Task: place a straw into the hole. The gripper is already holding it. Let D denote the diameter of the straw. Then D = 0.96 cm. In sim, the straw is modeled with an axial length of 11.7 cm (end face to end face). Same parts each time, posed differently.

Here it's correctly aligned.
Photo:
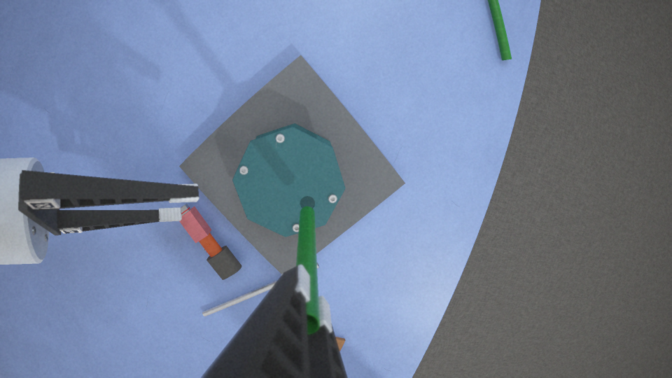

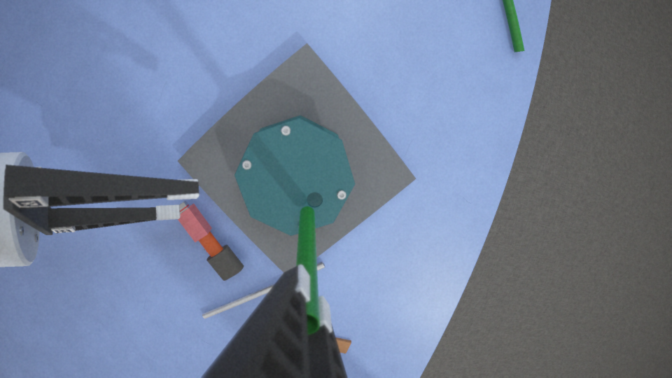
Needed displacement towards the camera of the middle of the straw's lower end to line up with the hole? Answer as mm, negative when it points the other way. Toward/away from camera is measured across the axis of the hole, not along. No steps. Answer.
+6.5
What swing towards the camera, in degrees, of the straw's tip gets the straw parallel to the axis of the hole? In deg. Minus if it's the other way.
+1
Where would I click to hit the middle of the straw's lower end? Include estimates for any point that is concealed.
(307, 213)
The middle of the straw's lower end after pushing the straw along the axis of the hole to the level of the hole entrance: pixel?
(307, 209)
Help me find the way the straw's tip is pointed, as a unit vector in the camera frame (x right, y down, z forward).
[-0.07, -0.26, 0.96]
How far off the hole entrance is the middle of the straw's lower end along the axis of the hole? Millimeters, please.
8.0 mm

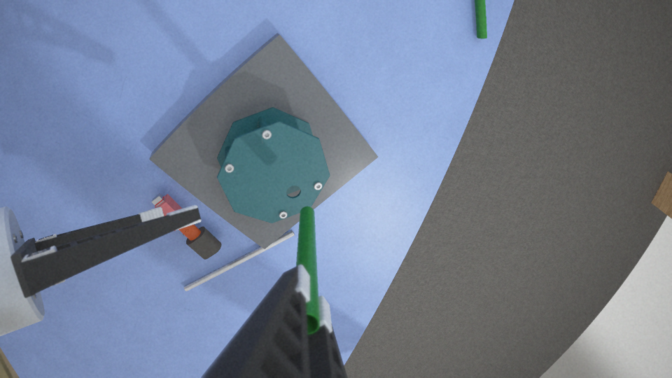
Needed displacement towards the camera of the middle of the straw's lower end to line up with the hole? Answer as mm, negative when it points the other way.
-0.5
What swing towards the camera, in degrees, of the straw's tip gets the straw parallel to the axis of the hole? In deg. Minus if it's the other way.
+20
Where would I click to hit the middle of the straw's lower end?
(307, 213)
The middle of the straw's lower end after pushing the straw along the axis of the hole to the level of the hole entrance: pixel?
(297, 189)
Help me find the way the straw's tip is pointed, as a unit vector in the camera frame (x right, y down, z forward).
[-0.07, -0.26, 0.96]
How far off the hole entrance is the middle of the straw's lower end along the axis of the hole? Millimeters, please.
29.9 mm

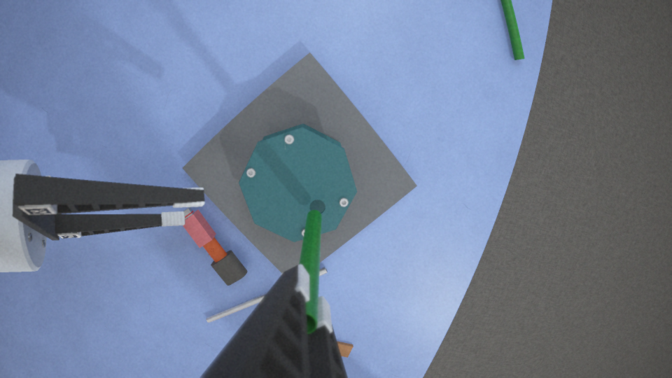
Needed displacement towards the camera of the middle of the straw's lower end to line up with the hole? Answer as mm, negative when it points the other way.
+2.9
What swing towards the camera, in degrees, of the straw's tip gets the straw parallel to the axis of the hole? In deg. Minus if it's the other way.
+1
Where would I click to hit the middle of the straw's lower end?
(314, 216)
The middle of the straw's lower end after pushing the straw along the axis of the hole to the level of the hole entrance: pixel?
(314, 211)
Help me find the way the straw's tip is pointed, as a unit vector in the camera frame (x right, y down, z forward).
[-0.02, -0.24, 0.97]
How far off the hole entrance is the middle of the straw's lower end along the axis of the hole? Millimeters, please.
11.0 mm

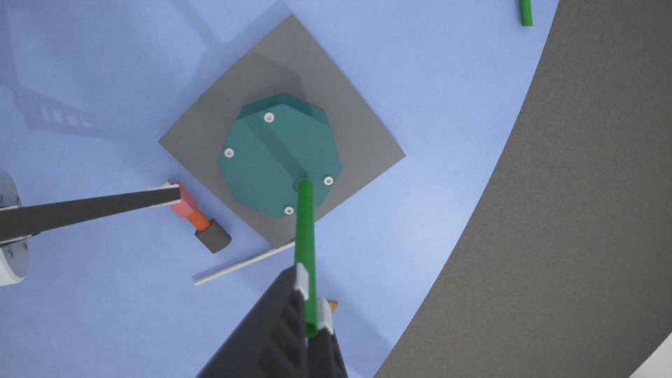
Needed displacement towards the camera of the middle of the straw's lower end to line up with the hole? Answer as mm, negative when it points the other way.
-1.9
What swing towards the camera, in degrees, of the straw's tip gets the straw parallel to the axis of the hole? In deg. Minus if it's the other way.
+3
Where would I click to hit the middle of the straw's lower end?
(305, 186)
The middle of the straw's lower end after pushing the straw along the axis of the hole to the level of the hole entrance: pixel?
(305, 182)
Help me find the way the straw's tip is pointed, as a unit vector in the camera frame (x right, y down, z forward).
[-0.06, -0.43, 0.90]
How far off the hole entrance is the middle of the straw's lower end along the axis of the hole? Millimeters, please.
5.8 mm

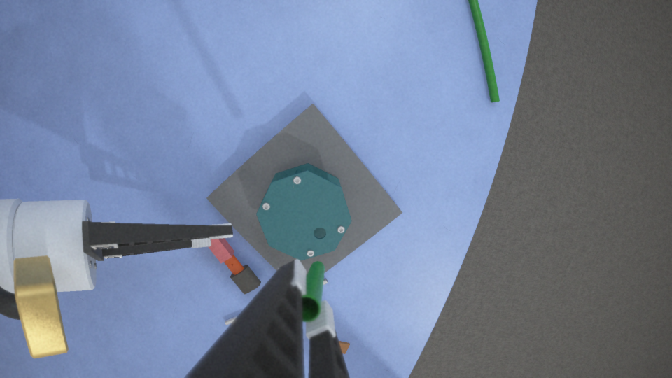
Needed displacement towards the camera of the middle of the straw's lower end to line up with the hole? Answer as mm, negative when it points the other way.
-1.4
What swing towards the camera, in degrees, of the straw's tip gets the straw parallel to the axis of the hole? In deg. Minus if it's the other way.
+22
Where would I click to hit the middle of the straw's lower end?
(317, 268)
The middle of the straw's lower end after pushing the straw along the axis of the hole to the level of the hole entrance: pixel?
(316, 231)
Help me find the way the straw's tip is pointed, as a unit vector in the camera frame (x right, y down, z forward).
[-0.01, 0.11, 0.99]
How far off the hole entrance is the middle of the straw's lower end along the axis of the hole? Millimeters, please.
64.8 mm

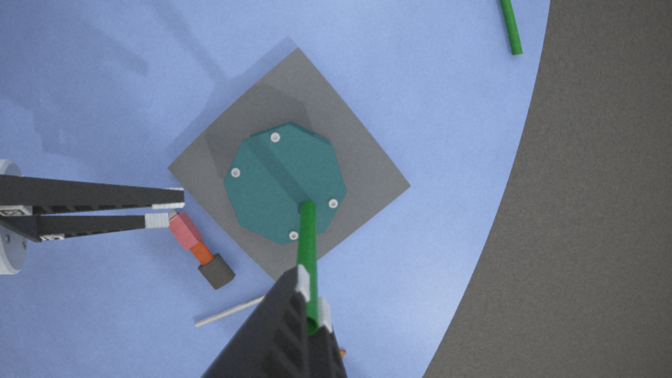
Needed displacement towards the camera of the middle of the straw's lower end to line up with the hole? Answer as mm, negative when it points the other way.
-0.9
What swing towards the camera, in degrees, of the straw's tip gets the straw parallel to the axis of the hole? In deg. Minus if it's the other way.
-3
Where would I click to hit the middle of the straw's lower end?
(308, 207)
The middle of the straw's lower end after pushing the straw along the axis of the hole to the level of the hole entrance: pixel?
(308, 207)
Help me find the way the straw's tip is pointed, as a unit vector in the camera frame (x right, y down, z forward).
[-0.05, -0.30, 0.95]
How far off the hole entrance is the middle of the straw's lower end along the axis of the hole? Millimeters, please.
0.4 mm

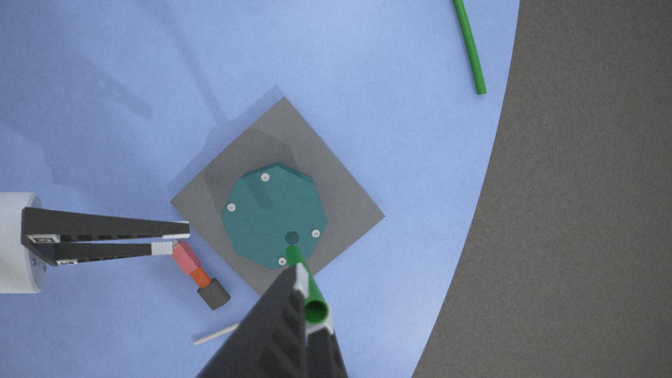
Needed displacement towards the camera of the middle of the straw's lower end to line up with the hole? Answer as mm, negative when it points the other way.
-0.3
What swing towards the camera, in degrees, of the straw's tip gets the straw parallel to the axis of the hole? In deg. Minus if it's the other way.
+11
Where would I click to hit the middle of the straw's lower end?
(292, 252)
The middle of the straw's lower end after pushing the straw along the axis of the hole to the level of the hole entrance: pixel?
(292, 237)
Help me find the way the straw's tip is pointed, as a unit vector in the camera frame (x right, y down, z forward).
[-0.18, 0.00, 0.98]
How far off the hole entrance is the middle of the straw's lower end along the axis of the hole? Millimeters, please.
30.5 mm
